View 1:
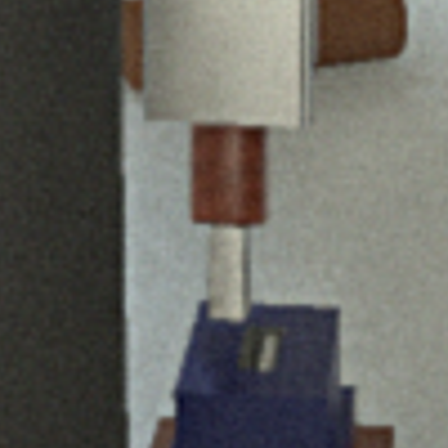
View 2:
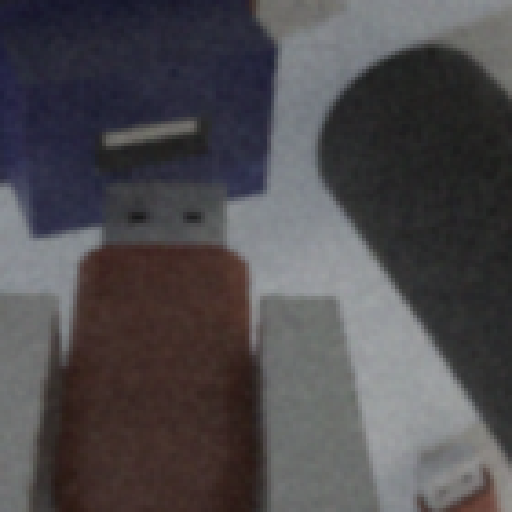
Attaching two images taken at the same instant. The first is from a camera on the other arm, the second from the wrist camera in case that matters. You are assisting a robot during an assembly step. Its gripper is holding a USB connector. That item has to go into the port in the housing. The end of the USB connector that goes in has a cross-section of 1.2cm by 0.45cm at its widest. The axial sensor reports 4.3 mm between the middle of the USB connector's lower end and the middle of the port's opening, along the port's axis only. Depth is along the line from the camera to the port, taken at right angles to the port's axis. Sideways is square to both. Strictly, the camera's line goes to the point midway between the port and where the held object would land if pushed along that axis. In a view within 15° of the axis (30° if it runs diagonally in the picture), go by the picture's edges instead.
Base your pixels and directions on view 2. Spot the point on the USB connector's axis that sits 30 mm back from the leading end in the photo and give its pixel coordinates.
x=157, y=425
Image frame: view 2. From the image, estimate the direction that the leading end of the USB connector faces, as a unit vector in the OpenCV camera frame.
[0.02, -0.68, 0.74]
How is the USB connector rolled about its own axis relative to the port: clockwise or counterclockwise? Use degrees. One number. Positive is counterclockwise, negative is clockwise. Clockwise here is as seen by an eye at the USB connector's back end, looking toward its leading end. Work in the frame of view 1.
2
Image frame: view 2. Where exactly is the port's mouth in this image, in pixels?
x=153, y=144
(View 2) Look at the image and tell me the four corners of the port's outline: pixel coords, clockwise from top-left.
x=94, y=134, x=211, y=114, x=209, y=153, x=94, y=174
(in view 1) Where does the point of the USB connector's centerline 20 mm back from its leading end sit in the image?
x=231, y=159
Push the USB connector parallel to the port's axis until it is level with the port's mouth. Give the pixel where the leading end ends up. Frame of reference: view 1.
x=230, y=346
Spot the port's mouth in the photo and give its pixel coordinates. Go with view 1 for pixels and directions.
x=260, y=347
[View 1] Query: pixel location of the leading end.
x=229, y=316
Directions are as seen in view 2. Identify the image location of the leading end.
x=166, y=199
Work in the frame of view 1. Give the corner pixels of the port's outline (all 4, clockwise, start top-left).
x=246, y=325, x=284, y=327, x=275, y=370, x=236, y=368
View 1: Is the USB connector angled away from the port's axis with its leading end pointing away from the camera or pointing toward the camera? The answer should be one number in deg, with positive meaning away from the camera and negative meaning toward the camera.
-20
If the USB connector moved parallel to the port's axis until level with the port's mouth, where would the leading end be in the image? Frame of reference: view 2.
x=153, y=175
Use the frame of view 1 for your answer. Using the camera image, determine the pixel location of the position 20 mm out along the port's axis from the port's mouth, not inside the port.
x=258, y=204
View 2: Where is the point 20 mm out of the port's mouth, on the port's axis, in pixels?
x=224, y=267
